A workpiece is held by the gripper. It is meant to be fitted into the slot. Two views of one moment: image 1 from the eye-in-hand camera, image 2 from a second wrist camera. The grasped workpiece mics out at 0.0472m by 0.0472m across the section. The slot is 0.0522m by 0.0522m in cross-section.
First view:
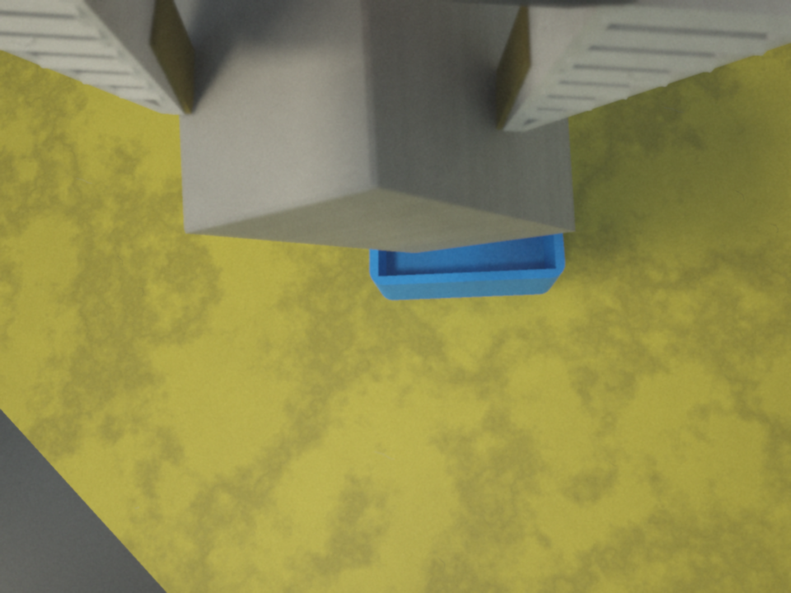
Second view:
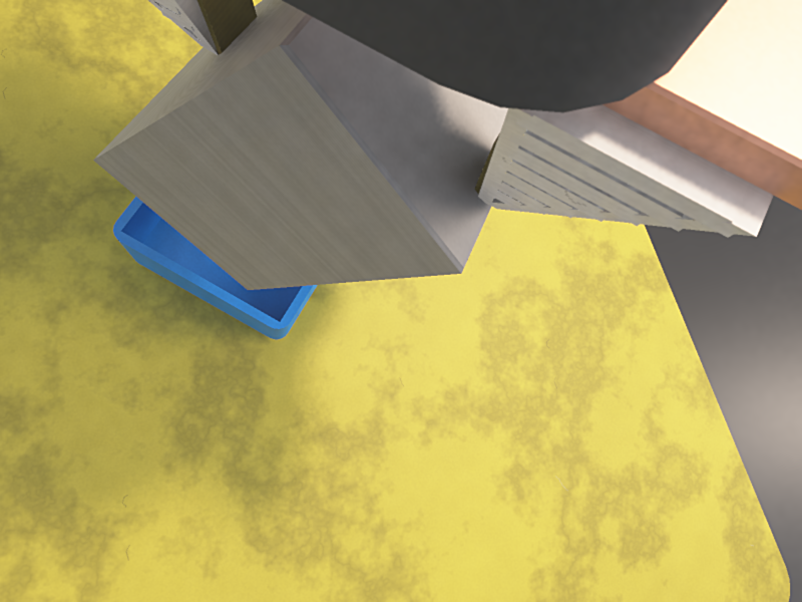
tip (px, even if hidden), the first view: (483, 154)
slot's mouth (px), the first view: (462, 189)
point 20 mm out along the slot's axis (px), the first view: (462, 161)
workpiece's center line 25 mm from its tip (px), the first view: (429, 134)
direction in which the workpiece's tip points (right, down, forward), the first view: [0.62, -0.01, 0.79]
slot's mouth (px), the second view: (250, 207)
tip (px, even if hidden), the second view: (229, 166)
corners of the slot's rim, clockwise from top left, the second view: (222, 99), (364, 187), (279, 322), (120, 231)
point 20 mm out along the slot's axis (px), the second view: (248, 181)
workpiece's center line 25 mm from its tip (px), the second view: (282, 145)
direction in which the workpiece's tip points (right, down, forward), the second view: [-0.73, 0.03, 0.68]
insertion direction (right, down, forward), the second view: [-0.25, 0.21, 0.95]
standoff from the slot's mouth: 23 mm
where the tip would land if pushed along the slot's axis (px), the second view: (233, 198)
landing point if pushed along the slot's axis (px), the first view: (480, 187)

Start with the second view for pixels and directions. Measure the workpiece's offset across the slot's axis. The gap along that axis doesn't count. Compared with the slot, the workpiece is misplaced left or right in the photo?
Left

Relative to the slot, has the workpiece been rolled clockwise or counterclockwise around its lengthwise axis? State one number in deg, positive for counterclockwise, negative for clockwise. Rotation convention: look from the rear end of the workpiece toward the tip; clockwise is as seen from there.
-2

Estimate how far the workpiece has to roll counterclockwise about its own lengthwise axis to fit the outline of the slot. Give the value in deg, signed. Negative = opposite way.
2

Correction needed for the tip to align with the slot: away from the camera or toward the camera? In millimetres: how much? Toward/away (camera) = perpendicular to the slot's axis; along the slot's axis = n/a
toward, 3 mm

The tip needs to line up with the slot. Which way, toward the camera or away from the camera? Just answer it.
toward

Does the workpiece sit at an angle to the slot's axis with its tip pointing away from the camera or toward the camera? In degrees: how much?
away, 14°

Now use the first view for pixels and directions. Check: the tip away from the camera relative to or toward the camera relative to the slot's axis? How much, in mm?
away, 1 mm

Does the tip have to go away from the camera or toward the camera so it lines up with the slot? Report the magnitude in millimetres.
toward, 1 mm
